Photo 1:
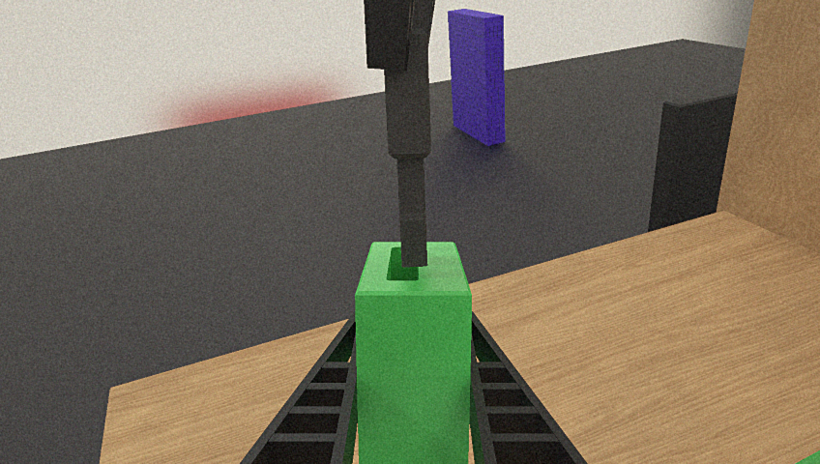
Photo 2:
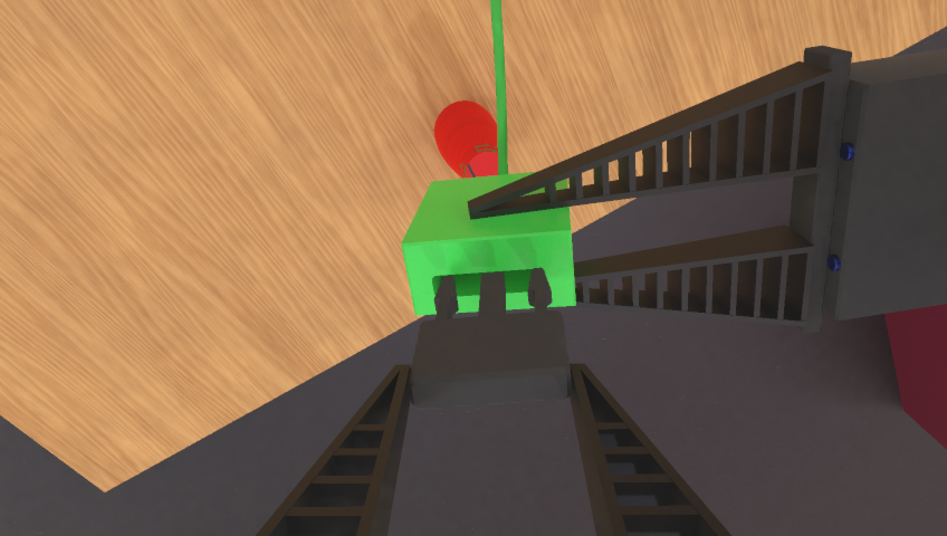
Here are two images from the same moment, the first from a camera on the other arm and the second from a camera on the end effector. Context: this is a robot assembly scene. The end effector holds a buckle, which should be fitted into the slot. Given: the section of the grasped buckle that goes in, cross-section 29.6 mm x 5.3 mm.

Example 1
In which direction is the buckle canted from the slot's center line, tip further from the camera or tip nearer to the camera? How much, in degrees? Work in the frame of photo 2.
Nearer, 1°
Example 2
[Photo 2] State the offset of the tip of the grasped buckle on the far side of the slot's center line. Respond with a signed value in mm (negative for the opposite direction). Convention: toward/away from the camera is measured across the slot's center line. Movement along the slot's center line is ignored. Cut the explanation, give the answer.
-3.0
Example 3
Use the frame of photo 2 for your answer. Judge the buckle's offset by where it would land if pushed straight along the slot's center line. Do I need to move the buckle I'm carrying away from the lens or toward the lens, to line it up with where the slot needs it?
I need to move it away from the lens.
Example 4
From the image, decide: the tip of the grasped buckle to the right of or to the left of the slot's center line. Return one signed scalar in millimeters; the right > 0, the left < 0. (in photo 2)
1.1
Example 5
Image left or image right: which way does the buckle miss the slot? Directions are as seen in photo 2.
Image right
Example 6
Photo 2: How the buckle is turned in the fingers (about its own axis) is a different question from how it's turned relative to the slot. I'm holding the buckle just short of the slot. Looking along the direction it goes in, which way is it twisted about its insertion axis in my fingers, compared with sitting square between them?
Counterclockwise
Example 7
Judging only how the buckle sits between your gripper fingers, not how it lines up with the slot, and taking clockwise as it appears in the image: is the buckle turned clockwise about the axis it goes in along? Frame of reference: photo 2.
No
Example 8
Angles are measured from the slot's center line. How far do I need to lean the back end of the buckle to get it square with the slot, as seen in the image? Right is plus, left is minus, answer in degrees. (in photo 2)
-4°
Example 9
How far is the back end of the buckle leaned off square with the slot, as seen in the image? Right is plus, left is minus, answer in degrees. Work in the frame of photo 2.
4°
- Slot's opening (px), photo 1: (403, 262)
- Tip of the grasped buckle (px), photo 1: (415, 248)
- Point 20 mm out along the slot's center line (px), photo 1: (403, 175)
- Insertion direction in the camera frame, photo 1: [0.00, 0.98, 0.20]
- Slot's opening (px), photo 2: (488, 283)
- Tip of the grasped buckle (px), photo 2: (493, 280)
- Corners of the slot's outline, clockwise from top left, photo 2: (431, 276), (545, 268), (547, 290), (434, 298)
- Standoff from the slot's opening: 3.6 mm
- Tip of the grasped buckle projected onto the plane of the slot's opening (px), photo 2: (494, 274)
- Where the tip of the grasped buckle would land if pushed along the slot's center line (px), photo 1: (415, 264)
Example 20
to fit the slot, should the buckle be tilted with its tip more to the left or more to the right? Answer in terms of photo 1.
left
